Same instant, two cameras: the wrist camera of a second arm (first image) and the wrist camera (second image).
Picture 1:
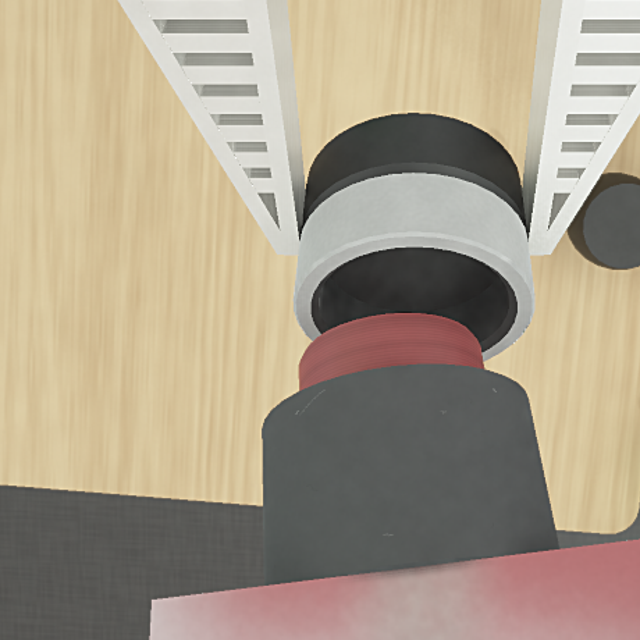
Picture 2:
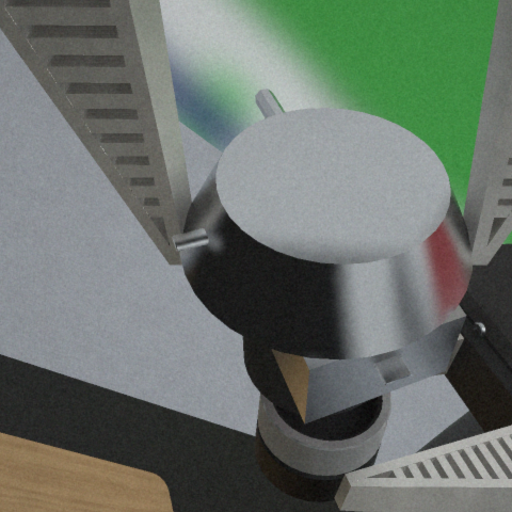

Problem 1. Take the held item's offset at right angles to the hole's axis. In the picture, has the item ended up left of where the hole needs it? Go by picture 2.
Yes

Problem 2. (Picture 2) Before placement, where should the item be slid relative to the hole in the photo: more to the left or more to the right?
It should be slid more to the right.

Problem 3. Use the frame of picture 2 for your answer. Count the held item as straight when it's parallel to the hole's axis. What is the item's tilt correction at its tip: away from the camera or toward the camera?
The tip needs 9° toward the camera.

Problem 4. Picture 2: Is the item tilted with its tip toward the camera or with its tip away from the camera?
It's tilted 9° with its tip away from the camera.

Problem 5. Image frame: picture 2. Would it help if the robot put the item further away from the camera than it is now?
No

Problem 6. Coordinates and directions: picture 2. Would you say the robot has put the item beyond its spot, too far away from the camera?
Yes

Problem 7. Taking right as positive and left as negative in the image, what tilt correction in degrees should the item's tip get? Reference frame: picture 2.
-3°
